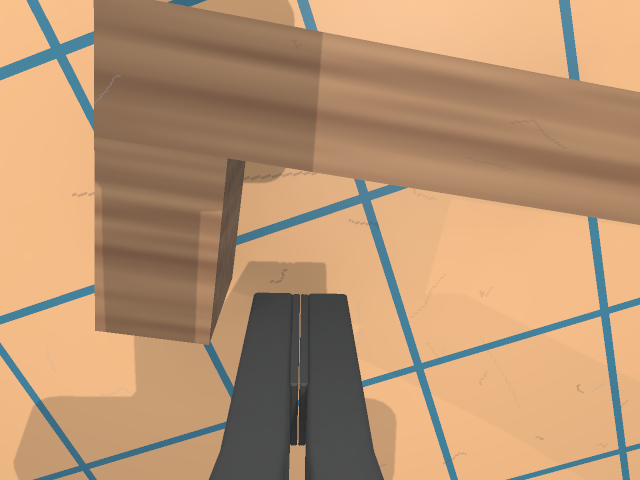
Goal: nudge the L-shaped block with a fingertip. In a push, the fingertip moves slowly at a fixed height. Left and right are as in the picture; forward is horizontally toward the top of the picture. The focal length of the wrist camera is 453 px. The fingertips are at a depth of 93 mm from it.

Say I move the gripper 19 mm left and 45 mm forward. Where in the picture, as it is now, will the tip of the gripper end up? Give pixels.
(186, 100)

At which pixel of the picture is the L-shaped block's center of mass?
(325, 144)

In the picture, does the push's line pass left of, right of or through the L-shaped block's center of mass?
Left of it

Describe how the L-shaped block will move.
It slides, and turns clockwise by about 35° (seen from above).

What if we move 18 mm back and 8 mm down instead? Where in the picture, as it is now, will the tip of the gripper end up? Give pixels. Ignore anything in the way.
(301, 374)
